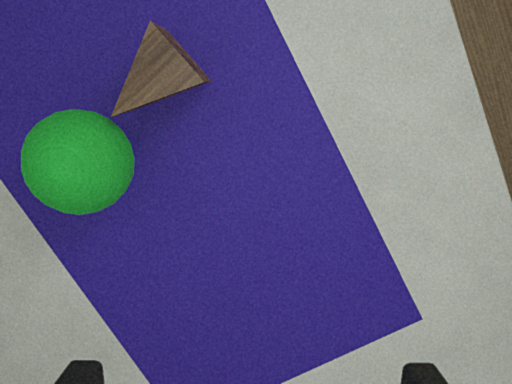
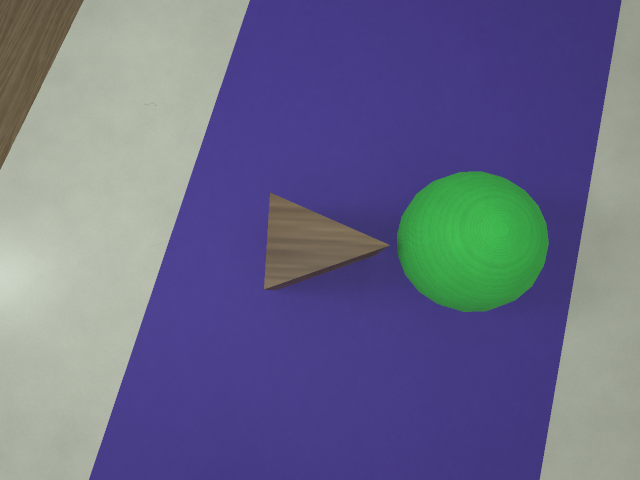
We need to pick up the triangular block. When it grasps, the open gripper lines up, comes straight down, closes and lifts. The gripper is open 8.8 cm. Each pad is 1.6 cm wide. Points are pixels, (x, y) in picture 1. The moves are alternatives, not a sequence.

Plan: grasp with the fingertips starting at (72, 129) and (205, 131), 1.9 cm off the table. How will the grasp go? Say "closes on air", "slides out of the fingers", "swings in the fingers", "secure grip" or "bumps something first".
bumps something first

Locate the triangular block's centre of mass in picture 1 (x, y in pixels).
(163, 74)

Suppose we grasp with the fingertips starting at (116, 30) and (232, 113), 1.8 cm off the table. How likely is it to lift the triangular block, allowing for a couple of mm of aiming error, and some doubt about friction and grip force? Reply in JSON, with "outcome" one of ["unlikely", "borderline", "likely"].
{"outcome": "likely"}
